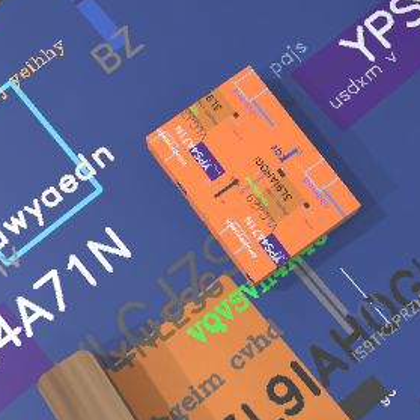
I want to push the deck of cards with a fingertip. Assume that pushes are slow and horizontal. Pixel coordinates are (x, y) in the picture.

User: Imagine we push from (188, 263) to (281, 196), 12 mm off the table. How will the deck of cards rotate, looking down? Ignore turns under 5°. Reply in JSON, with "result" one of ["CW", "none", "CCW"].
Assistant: {"result": "CCW"}
